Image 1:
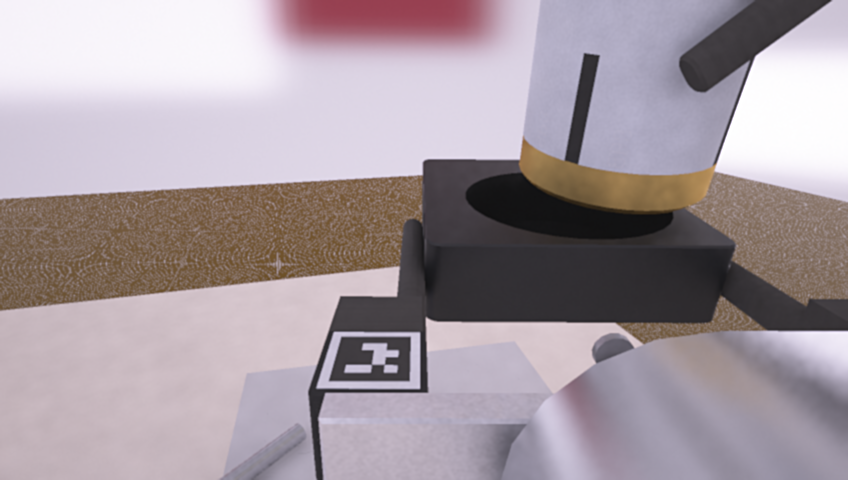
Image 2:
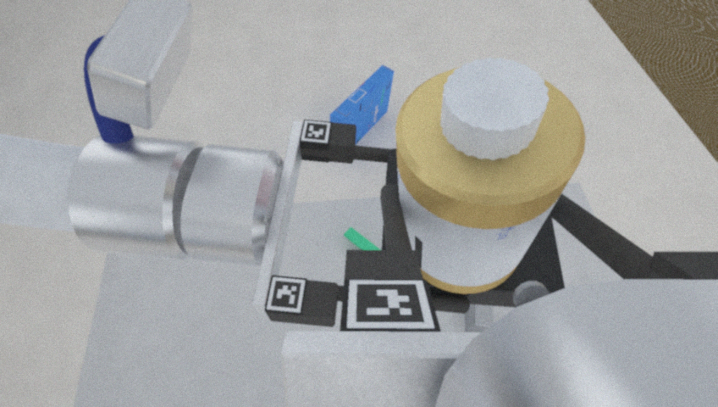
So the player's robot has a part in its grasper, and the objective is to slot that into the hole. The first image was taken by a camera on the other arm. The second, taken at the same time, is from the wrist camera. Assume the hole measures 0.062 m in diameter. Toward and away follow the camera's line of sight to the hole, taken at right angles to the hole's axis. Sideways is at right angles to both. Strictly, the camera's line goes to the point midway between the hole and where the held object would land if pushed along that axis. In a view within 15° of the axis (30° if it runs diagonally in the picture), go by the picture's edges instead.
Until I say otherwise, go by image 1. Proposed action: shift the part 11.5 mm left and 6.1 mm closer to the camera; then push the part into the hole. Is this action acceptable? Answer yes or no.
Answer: No. Swing the part's tail end 2 degrees left and 6 degrees farther from the camera, pivoting on its leading end. Then make that move, and push it straight in.
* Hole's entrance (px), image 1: [563, 199]
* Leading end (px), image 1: [606, 177]
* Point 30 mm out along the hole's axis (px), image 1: [578, 100]
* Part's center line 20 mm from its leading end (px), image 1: [622, 112]
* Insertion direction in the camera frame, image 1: [-0.01, 0.91, 0.41]
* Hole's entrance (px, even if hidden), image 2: [452, 220]
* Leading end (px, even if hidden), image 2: [460, 238]
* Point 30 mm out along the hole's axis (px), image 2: [466, 188]
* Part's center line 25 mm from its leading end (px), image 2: [466, 212]
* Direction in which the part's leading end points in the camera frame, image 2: [0.12, 0.51, 0.85]
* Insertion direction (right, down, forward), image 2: [0.02, 0.51, 0.86]
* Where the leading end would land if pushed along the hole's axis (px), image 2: [457, 244]
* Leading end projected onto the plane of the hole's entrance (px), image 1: [603, 197]
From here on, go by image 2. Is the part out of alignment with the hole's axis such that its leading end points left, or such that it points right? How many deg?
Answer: 5 degrees right
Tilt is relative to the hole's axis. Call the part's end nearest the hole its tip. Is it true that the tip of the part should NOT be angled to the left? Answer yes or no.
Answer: no
